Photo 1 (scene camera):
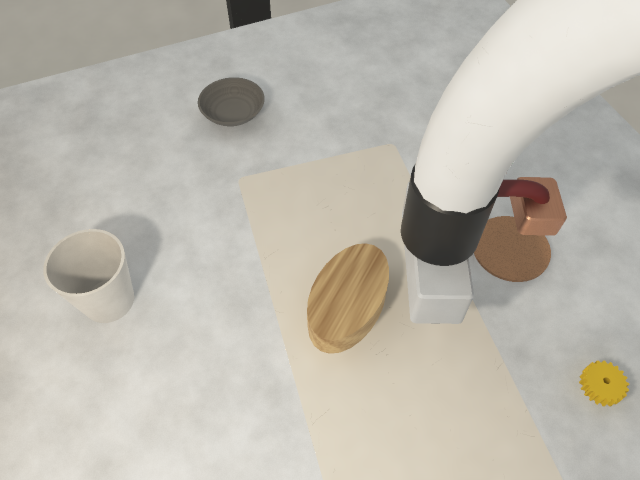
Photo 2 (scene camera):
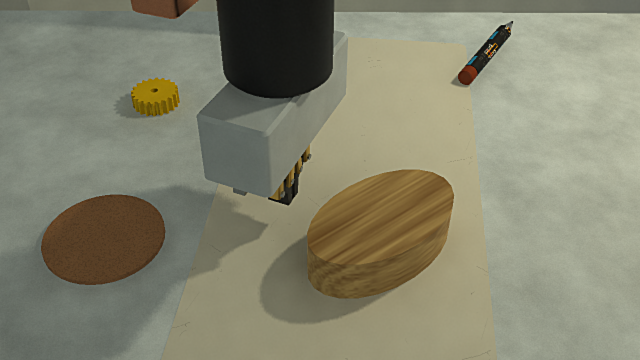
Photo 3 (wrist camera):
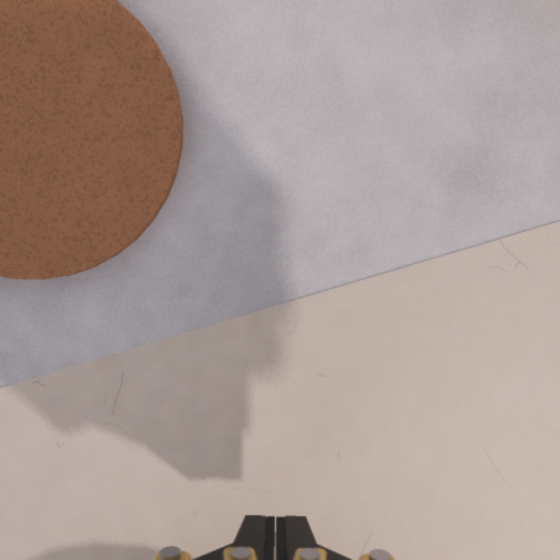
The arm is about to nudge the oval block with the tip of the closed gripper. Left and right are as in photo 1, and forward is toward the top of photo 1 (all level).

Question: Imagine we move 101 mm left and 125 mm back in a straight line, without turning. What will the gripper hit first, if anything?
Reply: Nothing
